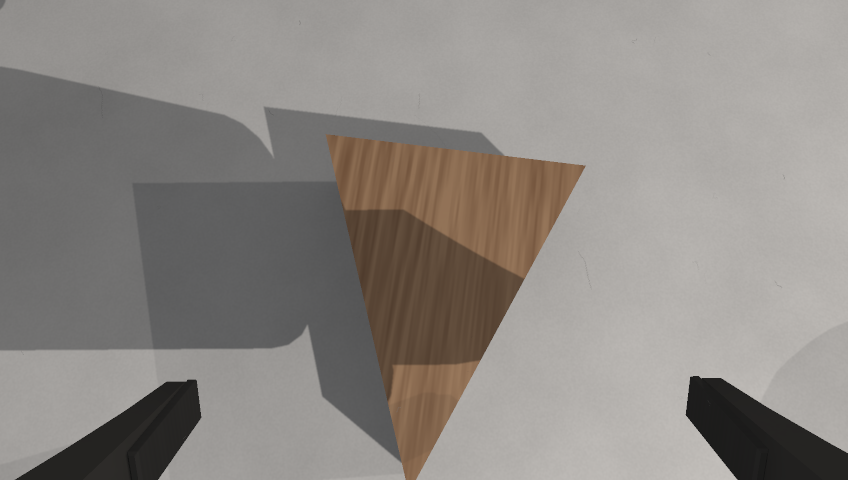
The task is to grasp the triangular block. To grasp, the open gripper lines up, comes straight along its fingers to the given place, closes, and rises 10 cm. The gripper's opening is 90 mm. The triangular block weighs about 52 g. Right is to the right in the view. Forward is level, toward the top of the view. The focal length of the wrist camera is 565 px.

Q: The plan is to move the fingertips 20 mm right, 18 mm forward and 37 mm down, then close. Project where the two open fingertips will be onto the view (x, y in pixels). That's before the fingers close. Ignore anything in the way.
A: [341, 326] and [692, 323]

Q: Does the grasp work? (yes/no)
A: yes

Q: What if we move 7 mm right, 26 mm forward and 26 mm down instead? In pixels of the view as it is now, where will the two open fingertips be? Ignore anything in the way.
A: [282, 287] and [656, 284]

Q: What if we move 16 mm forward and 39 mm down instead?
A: [265, 333] and [613, 331]

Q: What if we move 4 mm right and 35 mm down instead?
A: [273, 397] and [640, 395]
